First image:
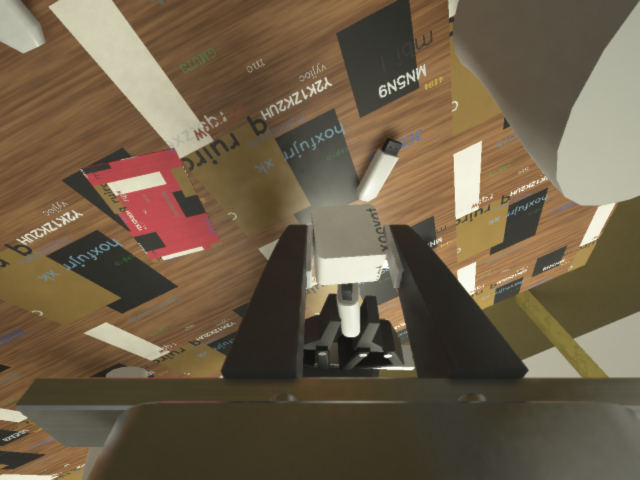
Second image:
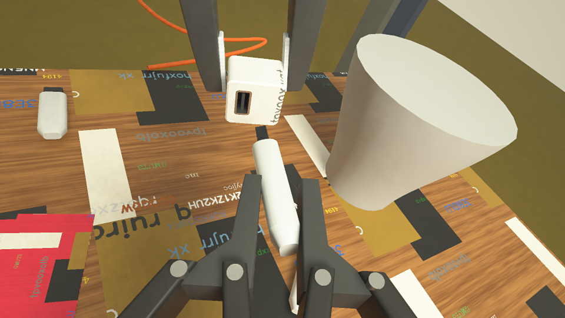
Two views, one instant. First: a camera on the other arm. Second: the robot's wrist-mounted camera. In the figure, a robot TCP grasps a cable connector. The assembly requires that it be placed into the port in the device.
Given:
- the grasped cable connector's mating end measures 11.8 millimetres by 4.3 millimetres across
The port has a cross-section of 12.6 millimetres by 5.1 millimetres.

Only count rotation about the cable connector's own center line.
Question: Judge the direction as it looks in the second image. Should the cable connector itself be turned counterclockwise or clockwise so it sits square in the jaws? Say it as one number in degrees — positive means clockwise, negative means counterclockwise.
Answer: 7
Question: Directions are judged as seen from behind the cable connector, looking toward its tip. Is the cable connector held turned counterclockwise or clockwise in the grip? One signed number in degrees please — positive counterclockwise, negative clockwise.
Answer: 7
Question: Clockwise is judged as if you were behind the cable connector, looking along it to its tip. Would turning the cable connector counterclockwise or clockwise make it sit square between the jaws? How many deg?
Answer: clockwise, 7 deg
